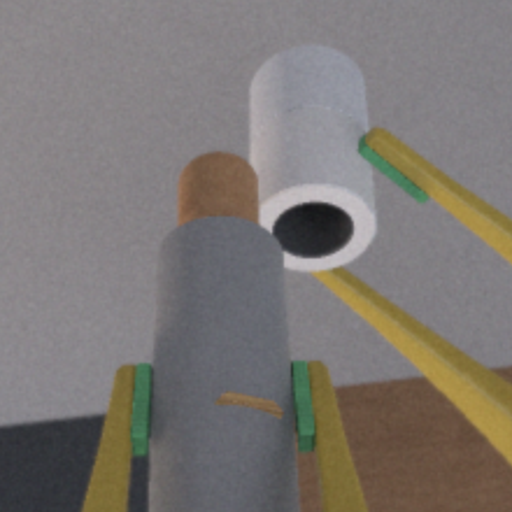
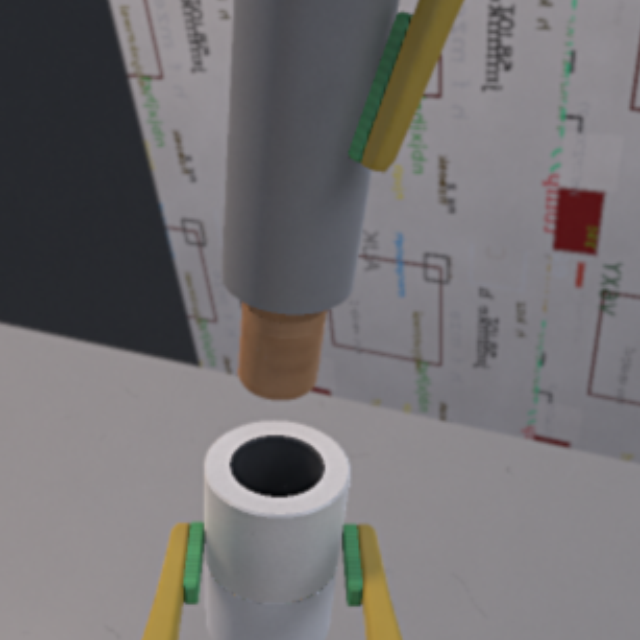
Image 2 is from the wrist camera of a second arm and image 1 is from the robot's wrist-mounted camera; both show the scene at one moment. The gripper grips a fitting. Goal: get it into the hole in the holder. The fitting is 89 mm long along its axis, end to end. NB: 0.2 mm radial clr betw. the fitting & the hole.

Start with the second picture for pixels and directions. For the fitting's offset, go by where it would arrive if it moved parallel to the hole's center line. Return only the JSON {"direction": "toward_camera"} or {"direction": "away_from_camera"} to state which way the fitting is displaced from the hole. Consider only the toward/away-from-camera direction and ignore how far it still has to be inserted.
{"direction": "away_from_camera"}
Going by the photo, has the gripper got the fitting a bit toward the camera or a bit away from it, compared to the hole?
A bit away from the camera, 22 mm.
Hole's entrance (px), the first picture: [313, 230]
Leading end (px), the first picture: [218, 180]
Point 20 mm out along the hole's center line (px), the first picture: [316, 314]
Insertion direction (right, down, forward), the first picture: [0.02, -0.85, 0.52]
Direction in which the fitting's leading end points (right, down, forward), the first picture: [-0.01, -0.84, 0.55]
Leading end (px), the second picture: [277, 377]
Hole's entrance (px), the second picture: [277, 465]
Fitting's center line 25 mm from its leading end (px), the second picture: [290, 245]
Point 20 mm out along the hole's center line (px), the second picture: [283, 360]
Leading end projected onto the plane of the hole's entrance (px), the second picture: [277, 382]
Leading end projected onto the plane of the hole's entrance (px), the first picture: [218, 176]
